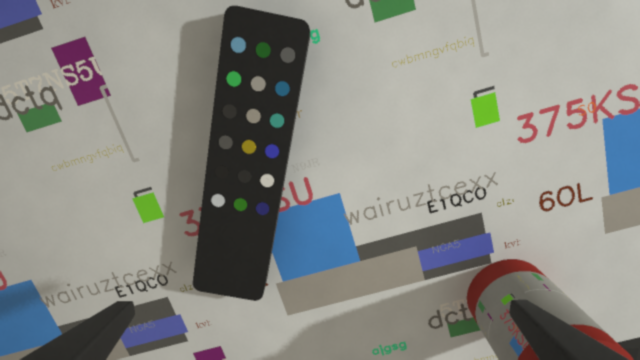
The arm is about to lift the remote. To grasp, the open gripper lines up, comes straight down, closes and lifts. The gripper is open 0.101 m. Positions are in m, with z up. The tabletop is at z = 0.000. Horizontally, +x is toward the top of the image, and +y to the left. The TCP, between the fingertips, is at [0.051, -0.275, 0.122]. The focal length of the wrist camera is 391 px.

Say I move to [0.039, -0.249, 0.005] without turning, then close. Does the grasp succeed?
Yes.

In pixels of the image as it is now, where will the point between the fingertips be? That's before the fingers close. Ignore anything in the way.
[275, 201]
